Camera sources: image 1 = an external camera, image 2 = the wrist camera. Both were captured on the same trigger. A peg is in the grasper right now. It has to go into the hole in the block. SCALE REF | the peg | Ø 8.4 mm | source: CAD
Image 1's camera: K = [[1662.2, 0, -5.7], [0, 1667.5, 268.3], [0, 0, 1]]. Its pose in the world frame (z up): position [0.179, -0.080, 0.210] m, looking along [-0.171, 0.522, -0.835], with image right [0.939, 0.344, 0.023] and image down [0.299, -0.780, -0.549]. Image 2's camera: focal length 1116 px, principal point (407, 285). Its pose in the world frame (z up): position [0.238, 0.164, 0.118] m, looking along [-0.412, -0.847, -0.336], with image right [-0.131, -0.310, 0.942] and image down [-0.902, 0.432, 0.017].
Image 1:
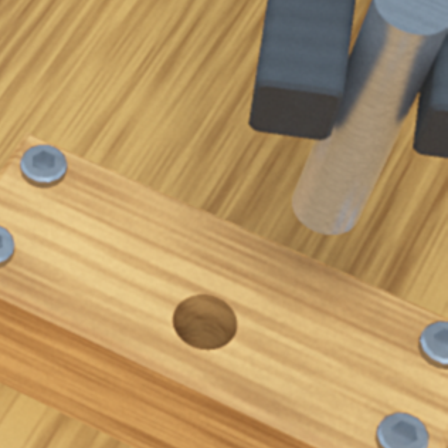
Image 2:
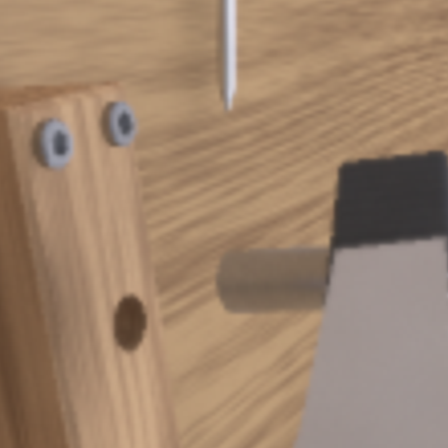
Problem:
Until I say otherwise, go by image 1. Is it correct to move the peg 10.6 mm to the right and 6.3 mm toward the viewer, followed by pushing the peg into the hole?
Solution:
No. That move goes the wrong way. Swing the peg's tail end 4° to the left, pivoting on its tip. Move the peg 10.6 mm to the left and 6.3 mm toward the viewer. Then push it straight in.
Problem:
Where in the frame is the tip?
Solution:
(326, 206)
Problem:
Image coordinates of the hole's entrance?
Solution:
(205, 322)
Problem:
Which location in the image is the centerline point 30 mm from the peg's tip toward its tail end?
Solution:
(397, 43)
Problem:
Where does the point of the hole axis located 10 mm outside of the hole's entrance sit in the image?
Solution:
(215, 280)
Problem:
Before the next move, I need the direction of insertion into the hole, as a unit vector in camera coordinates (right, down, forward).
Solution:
[-0.02, 0.55, 0.84]
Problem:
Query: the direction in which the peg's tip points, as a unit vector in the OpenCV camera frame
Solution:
[-0.09, 0.55, 0.83]
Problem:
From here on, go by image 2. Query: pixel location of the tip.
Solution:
(233, 281)
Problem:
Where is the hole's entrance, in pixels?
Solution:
(130, 323)
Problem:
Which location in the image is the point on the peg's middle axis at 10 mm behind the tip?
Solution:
(300, 279)
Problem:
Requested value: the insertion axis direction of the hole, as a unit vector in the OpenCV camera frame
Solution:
[-0.94, -0.02, 0.34]
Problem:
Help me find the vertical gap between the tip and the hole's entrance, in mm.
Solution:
22.8 mm
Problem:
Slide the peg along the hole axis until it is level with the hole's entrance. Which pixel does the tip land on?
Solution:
(88, 279)
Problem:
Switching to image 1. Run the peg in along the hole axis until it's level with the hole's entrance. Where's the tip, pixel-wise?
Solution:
(293, 306)
